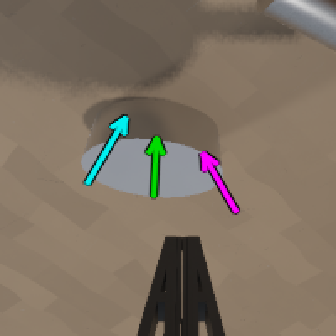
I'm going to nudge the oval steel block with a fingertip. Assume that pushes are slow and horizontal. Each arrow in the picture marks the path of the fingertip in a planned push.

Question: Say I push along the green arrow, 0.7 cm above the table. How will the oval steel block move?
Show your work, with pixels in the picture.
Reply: The push goes from [153, 195] to [156, 139].
In the picture, it goes mostly up.
The center of mass is at [155, 146]. Projected to the push's height, it's at [156, 133].
The push's line passes through the center of mass.
Pushing up, through the center of mass, slides it with almost no turn.
Answer: It slides along with almost no turn.
